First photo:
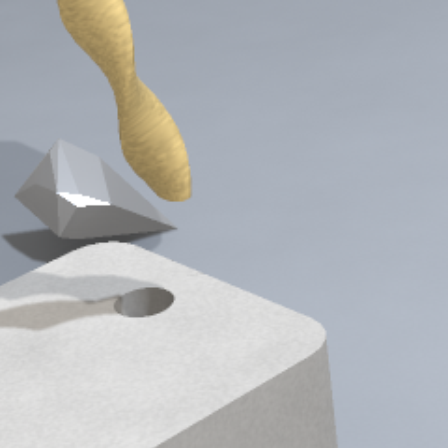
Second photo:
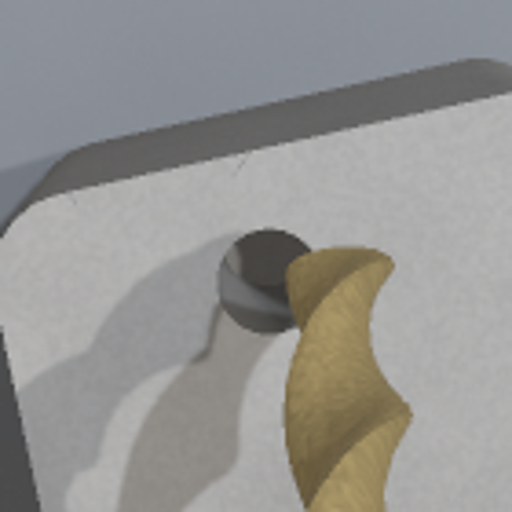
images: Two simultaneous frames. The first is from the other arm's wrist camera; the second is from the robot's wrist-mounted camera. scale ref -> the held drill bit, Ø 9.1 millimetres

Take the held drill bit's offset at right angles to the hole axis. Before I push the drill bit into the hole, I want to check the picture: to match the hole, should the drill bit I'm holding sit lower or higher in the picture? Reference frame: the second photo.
lower
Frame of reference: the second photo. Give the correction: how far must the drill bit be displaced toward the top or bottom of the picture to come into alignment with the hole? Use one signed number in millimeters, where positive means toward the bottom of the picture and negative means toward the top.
+5.5 mm
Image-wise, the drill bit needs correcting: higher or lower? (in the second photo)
Lower
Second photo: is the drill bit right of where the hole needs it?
yes
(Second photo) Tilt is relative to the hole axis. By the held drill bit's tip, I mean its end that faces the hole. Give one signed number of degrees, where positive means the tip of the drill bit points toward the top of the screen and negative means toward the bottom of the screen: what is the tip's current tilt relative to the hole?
14.2
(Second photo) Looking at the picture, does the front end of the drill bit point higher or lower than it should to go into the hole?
higher
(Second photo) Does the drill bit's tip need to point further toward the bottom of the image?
Yes
